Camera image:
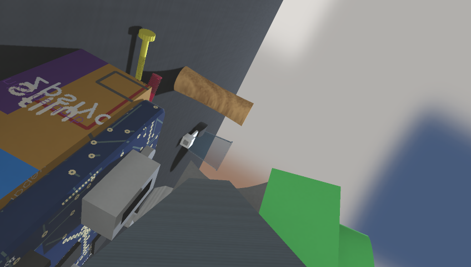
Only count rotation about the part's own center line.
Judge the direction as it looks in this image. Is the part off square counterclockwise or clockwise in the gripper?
counterclockwise
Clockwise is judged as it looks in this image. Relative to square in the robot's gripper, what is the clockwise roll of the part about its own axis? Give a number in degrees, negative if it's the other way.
-10.2
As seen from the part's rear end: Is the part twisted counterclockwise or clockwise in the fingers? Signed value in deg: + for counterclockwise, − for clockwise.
+10.2
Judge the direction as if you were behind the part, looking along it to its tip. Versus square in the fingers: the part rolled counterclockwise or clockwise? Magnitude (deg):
10.2° counterclockwise
